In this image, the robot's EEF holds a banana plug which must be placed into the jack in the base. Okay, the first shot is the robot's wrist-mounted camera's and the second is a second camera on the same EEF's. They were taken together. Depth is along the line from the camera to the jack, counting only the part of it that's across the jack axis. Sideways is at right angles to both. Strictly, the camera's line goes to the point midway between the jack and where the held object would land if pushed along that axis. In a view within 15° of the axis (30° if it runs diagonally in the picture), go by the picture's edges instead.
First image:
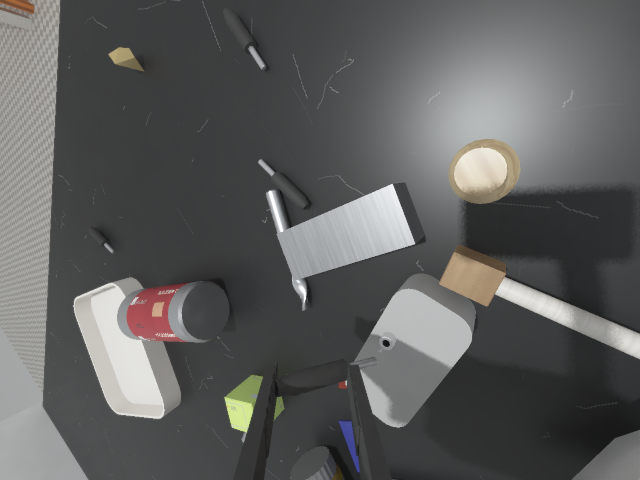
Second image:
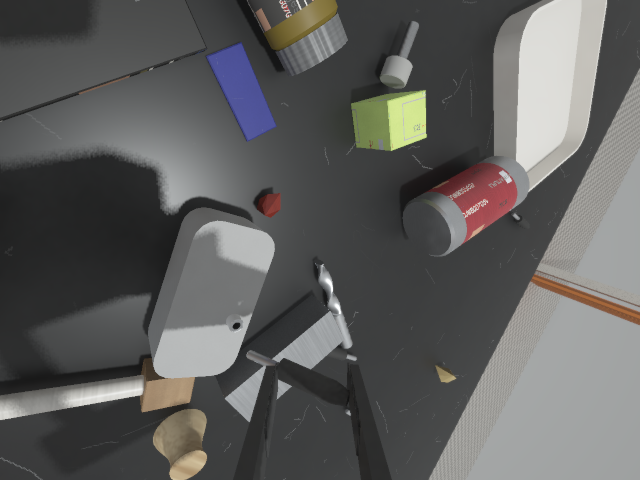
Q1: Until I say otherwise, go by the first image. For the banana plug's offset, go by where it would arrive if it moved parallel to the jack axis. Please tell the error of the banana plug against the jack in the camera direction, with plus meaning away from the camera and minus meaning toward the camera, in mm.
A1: -2.6 mm

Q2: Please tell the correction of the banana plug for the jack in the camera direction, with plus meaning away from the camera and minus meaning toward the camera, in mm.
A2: +2.6 mm

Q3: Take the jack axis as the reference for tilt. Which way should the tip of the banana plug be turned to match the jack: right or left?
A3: Left

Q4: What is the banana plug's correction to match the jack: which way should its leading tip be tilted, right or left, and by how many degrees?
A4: Left, 30 degrees
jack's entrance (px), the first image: (386, 343)
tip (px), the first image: (375, 360)
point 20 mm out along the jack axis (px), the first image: (373, 363)
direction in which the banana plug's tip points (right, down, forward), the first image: [0.88, -0.03, 0.48]
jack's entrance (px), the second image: (236, 325)
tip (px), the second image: (248, 353)
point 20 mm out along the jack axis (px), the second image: (250, 348)
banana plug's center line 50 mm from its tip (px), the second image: (346, 398)
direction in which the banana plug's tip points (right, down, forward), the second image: [-0.90, -0.23, 0.37]
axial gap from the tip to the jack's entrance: 20.7 mm
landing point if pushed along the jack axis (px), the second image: (234, 330)
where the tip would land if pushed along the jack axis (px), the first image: (388, 340)

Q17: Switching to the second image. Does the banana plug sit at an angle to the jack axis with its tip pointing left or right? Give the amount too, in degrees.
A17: left, 28°

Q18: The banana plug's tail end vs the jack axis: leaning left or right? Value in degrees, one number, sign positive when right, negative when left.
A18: 28

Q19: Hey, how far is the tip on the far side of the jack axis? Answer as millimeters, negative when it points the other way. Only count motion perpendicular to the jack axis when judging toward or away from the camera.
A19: 1.7
